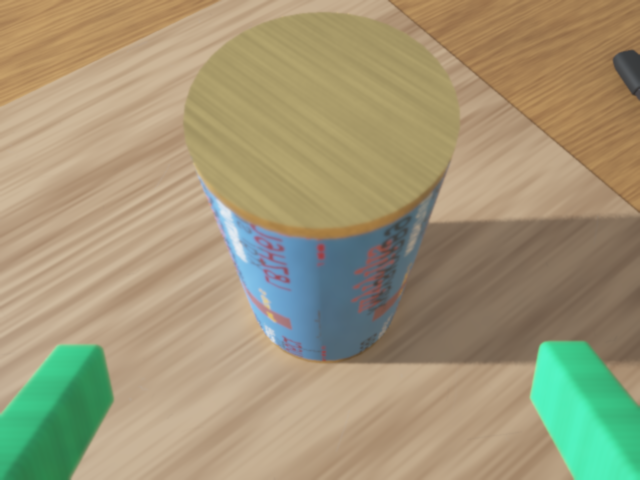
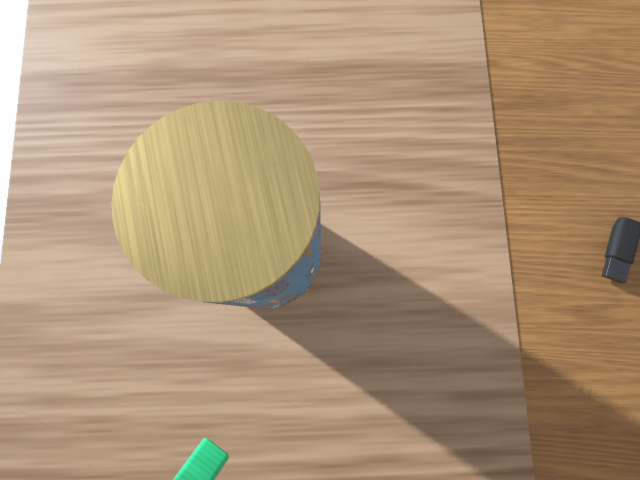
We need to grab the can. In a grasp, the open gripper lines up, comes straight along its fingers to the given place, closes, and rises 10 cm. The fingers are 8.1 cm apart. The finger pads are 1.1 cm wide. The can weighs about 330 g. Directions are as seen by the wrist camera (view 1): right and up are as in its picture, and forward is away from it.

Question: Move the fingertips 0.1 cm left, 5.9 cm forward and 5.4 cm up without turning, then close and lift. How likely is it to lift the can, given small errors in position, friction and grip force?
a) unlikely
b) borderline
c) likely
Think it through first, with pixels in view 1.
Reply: Open fingertips: [186, 146] and [450, 143]
Their height above the table: 9.0 cm
Way in: clear.
The fingers overlap it by 5.5 cm from their tips.
Width at the pads: 6.5 cm
Once gripped, the pads press on it head-on.
Weight: about 330 g
Center of mass: [323, 227]
The pads can hold that.
Answer: c

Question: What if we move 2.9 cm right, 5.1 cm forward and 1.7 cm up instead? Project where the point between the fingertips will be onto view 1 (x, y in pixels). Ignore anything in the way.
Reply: [419, 267]

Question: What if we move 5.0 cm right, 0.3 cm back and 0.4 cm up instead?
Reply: [590, 353]

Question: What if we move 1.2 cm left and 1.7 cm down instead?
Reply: [259, 459]

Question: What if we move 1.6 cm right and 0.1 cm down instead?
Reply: [406, 378]
